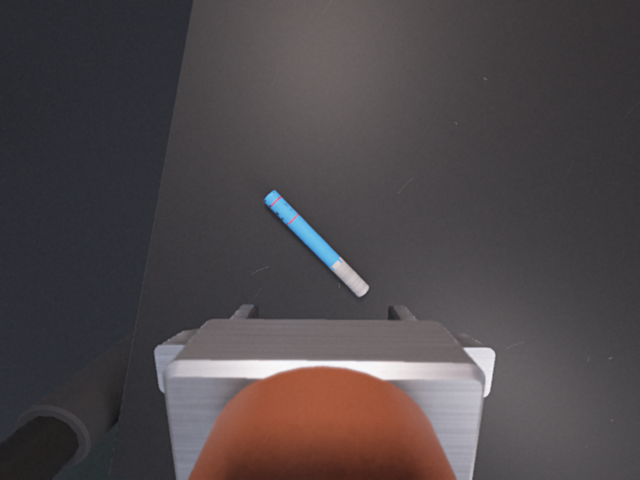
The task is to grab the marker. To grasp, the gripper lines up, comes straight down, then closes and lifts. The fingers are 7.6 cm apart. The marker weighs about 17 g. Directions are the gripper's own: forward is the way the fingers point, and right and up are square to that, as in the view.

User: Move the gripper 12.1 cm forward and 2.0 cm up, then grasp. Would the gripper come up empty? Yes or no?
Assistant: No

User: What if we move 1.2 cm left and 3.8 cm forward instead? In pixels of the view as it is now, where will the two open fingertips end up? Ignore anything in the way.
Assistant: (255, 292) and (357, 293)

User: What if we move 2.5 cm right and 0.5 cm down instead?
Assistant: (301, 327) and (429, 328)

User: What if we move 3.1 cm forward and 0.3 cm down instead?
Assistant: (270, 300) and (376, 301)

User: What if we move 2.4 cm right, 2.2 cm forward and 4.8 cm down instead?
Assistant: (303, 364) and (410, 365)

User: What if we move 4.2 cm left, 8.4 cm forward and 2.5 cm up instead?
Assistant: (234, 246) and (318, 246)

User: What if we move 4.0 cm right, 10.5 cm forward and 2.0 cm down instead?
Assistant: (325, 284) and (400, 285)

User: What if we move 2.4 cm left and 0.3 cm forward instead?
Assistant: (221, 315) and (346, 316)

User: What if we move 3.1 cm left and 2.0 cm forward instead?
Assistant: (220, 303) and (333, 304)
